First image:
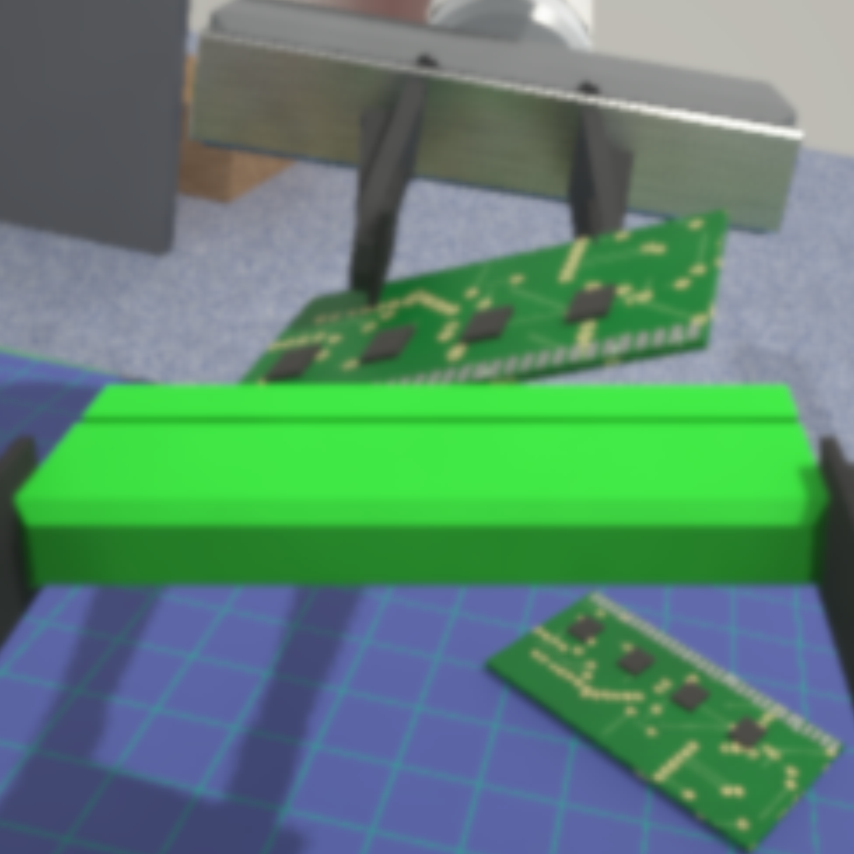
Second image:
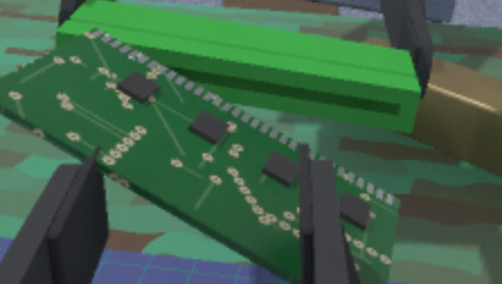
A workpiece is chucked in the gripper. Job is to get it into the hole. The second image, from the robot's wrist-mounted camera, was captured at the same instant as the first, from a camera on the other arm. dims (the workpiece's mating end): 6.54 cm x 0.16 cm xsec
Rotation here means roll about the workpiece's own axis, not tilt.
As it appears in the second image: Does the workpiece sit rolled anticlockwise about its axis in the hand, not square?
no
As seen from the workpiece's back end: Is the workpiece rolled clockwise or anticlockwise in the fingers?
clockwise
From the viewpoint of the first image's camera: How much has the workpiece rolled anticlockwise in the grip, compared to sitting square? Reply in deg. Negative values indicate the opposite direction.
28
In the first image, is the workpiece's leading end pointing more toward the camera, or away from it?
toward
